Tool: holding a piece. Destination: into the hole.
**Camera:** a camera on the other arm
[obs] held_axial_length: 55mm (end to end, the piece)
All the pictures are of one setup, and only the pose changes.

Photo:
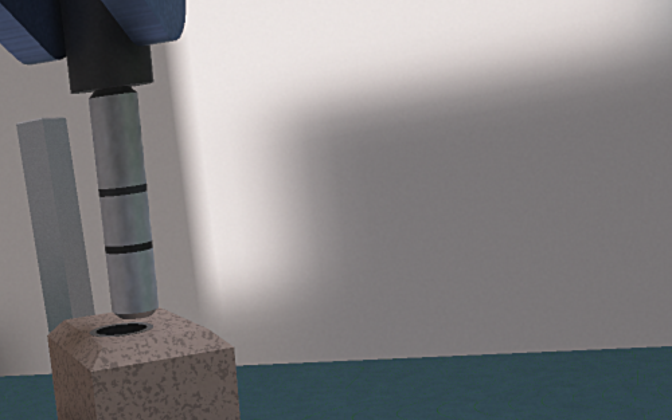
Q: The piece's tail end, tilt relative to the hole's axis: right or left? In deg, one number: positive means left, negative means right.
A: 0
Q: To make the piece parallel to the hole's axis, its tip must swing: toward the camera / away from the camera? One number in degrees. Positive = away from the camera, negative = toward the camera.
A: 0

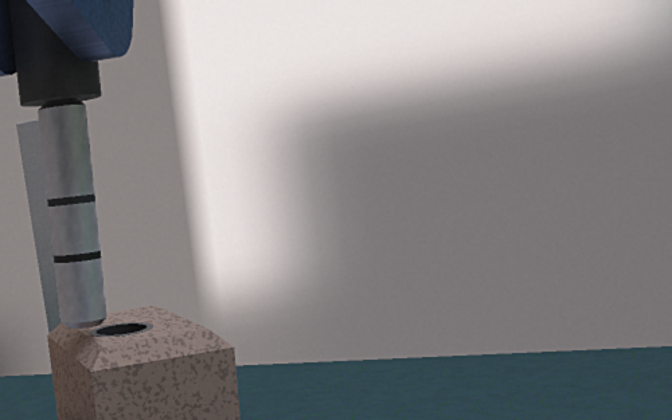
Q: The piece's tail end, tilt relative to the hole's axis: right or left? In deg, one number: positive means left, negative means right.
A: -1
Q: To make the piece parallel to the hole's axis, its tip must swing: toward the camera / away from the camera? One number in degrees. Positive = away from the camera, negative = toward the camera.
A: 3

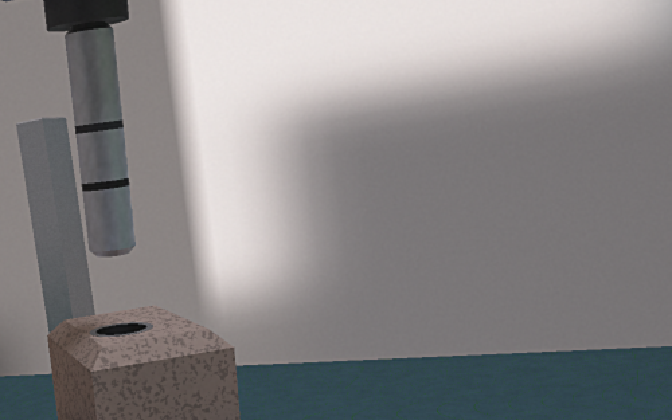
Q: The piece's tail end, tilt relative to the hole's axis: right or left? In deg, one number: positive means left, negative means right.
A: 0
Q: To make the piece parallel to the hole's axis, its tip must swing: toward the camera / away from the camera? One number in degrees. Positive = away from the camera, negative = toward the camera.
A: 0

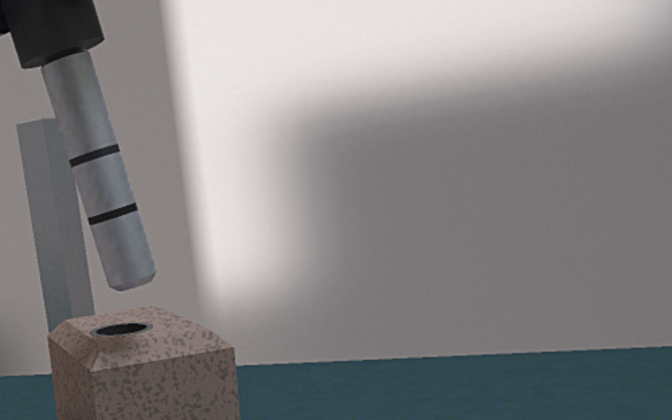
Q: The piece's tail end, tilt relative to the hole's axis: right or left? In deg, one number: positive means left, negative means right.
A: 11
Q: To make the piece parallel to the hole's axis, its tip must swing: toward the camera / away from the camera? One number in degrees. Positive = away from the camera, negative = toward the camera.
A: 4

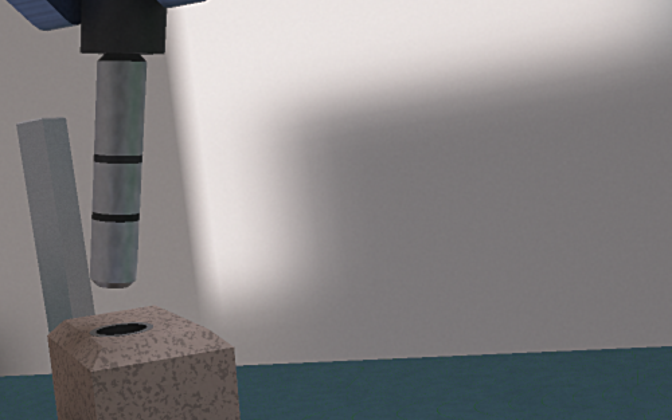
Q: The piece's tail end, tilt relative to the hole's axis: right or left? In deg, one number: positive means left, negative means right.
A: -8
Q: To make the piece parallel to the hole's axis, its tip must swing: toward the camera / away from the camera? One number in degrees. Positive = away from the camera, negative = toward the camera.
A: -3

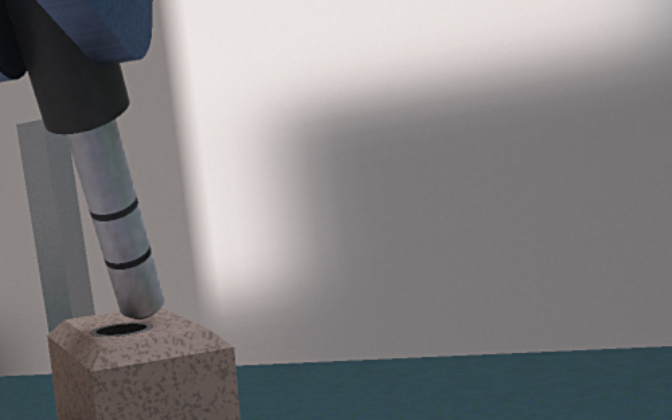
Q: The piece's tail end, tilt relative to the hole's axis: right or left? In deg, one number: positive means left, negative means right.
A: 9
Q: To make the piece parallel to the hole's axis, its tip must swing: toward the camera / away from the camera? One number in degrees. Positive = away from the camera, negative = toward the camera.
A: -23

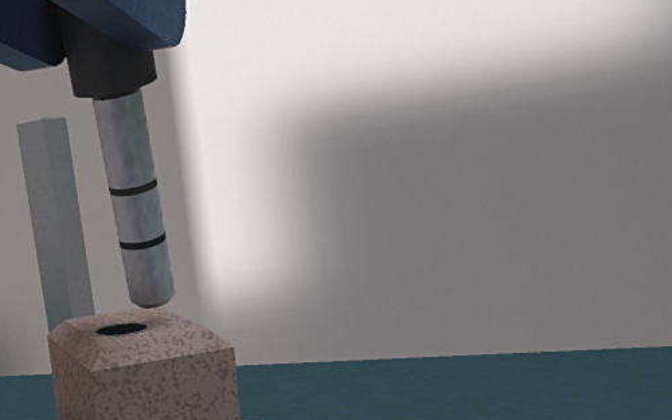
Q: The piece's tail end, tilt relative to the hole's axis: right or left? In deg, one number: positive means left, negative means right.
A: 4
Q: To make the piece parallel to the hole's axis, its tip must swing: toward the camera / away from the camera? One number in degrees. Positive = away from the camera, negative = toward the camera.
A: -12

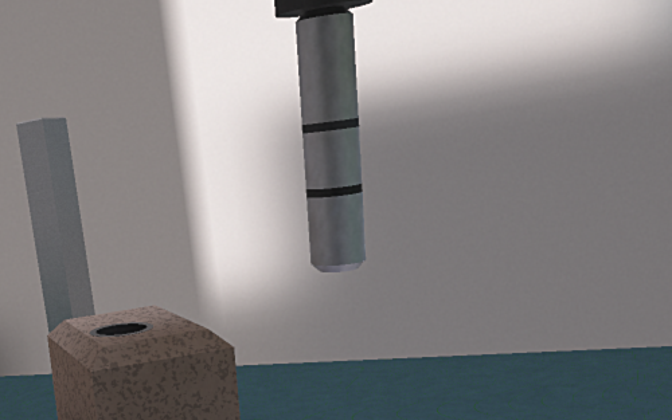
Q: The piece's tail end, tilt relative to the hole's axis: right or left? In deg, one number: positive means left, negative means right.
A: 0
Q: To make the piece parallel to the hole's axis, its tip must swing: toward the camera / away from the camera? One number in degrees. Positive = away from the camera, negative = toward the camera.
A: 1
